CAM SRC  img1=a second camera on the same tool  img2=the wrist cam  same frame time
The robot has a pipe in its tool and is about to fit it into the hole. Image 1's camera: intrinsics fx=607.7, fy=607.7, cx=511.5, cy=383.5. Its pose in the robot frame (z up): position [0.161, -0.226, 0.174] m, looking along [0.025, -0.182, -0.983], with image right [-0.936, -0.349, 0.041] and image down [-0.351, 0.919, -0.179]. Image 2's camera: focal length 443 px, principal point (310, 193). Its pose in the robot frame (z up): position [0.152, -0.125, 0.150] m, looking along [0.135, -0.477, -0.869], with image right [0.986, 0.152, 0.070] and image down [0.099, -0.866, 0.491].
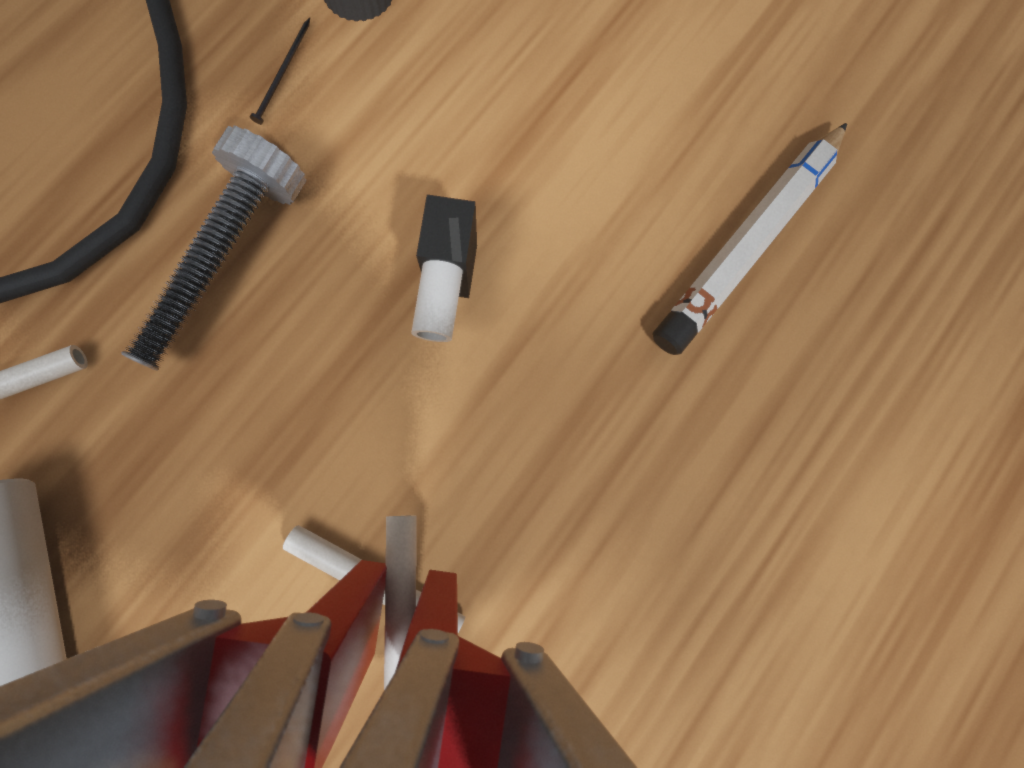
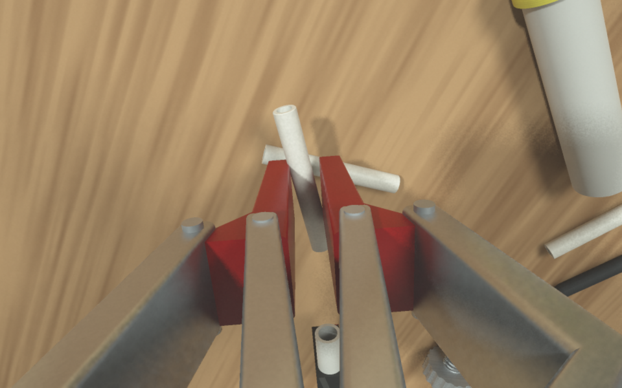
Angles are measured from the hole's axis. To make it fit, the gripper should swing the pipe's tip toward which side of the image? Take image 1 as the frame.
Right

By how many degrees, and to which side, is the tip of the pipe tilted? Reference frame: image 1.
8.9° to the left

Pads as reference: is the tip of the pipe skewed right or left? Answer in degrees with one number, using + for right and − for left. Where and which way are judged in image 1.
-9.4
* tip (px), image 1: (401, 516)
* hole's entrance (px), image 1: (431, 336)
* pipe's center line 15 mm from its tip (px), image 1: (400, 581)
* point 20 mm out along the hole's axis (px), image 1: (419, 413)
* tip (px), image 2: (321, 245)
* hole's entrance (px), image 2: (327, 333)
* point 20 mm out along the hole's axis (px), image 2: (325, 296)
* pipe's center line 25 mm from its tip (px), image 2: (305, 185)
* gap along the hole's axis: 45.3 mm
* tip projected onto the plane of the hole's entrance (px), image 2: (328, 336)
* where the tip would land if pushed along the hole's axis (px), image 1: (431, 334)

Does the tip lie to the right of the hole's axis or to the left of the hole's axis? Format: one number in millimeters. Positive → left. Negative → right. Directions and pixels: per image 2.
-0.1
